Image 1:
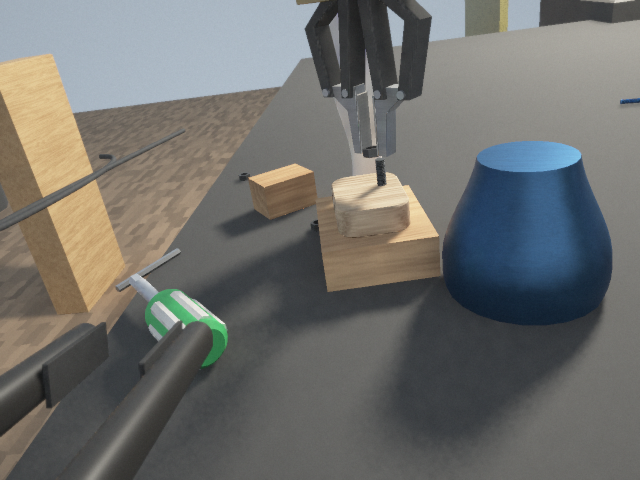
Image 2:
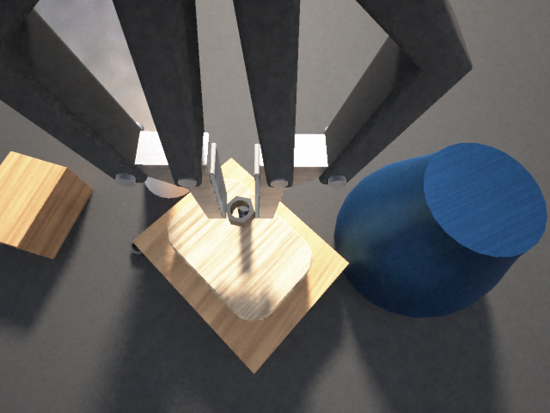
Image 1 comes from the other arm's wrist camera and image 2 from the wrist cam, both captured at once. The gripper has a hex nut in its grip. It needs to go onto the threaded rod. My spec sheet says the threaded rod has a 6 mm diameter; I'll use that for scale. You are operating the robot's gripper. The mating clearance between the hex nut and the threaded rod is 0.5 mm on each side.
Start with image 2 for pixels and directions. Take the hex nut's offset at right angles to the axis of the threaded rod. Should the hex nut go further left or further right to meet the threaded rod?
right
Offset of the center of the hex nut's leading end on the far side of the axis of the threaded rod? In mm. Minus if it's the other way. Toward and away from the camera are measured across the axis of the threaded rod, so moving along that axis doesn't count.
-5.3
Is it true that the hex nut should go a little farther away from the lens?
Yes
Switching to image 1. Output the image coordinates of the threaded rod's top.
(379, 159)
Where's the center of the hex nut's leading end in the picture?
(372, 156)
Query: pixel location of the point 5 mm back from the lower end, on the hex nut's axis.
(371, 147)
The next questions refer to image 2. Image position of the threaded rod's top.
(244, 204)
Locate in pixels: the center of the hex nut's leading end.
(241, 214)
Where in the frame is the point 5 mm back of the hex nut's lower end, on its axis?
(239, 209)
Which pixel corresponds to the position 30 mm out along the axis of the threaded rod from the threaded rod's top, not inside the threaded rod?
(241, 166)
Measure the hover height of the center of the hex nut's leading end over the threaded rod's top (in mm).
3.5 mm
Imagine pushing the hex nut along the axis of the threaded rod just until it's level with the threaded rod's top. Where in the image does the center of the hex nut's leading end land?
(242, 217)
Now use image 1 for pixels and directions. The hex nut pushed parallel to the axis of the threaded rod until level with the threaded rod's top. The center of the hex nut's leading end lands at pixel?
(373, 161)
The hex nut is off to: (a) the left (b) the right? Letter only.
a
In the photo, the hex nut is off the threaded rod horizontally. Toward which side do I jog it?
The right side
